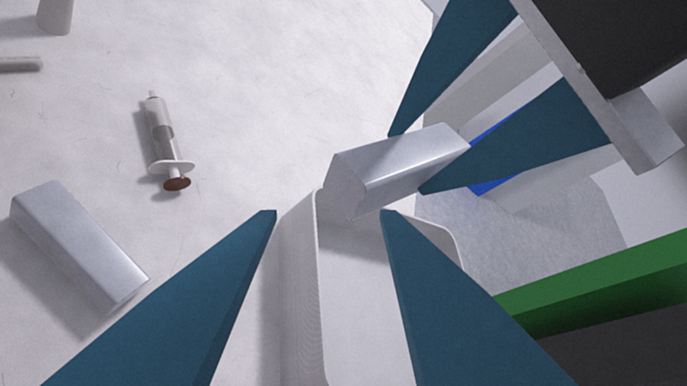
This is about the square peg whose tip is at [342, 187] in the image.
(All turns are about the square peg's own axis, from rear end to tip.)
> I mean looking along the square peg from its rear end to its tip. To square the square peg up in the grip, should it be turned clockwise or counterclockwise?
Counterclockwise
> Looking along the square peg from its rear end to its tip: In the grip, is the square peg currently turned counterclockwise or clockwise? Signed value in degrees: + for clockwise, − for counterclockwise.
17
